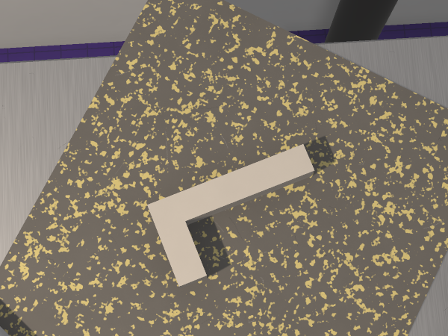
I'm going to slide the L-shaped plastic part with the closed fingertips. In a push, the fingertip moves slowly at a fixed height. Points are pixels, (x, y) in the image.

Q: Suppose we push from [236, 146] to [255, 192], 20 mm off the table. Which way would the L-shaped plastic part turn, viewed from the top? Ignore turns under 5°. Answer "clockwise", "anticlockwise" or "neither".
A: clockwise
